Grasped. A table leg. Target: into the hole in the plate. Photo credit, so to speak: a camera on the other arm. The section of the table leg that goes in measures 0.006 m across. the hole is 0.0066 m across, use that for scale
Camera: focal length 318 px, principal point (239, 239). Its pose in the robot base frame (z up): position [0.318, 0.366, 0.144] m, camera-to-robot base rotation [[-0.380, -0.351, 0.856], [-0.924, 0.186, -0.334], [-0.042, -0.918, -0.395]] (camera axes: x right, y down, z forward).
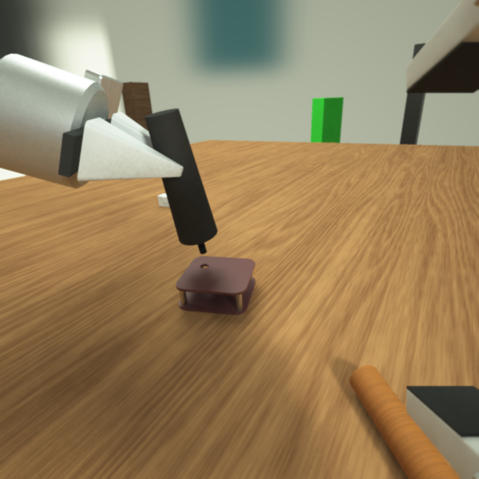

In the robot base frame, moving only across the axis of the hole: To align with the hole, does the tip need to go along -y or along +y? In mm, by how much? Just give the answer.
+y, 0.8 mm
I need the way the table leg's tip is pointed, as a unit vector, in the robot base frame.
[0.05, -0.18, -0.98]
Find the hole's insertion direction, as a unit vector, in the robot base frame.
[0.00, 0.00, -1.00]
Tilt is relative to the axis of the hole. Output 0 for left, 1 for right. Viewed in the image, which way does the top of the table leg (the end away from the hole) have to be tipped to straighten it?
1
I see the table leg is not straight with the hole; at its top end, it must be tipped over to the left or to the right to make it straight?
It must be tipped to the right.
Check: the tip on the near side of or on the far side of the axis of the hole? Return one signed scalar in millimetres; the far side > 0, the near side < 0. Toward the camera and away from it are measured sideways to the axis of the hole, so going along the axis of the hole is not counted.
2.1
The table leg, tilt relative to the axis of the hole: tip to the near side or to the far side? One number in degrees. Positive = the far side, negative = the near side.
5
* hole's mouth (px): (204, 266)
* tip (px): (203, 252)
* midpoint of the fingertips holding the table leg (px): (183, 167)
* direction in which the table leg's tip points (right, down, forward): [0.19, 0.85, 0.49]
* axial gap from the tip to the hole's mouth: 11.7 mm
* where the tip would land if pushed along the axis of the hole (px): (204, 264)
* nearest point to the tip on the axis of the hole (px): (203, 253)
